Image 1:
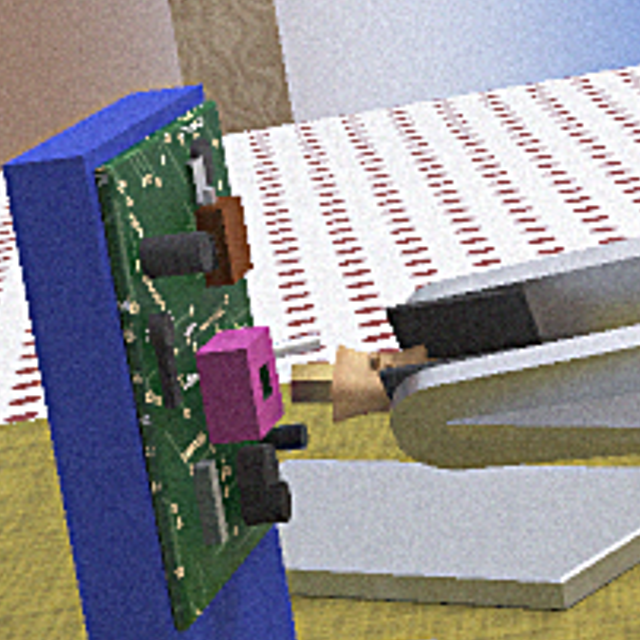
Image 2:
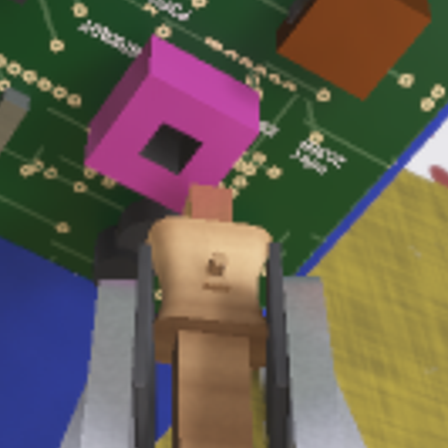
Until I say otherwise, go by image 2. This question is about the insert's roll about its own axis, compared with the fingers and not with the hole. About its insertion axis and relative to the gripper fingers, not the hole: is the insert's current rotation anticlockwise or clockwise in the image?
clockwise
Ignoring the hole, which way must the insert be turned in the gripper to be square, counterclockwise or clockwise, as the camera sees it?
It must be turned counterclockwise in the gripper.
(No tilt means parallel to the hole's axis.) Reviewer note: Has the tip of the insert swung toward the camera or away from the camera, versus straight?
The tip has swung 11° toward the camera.
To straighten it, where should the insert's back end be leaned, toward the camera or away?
It should be leaned toward the camera.
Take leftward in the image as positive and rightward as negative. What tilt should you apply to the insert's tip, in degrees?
-2°
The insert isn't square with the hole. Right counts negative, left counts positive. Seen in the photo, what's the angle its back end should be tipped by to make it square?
2°
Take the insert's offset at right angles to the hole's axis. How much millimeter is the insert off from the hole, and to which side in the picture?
4.0 mm to the right
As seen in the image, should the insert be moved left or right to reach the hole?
Left
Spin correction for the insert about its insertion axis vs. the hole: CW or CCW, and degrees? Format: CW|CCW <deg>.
CW 21
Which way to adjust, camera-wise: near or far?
Near.
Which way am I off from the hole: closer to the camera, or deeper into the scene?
Deeper into the scene.
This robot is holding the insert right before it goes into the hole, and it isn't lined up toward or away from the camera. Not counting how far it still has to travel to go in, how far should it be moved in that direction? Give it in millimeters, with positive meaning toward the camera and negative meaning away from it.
+4.7 mm
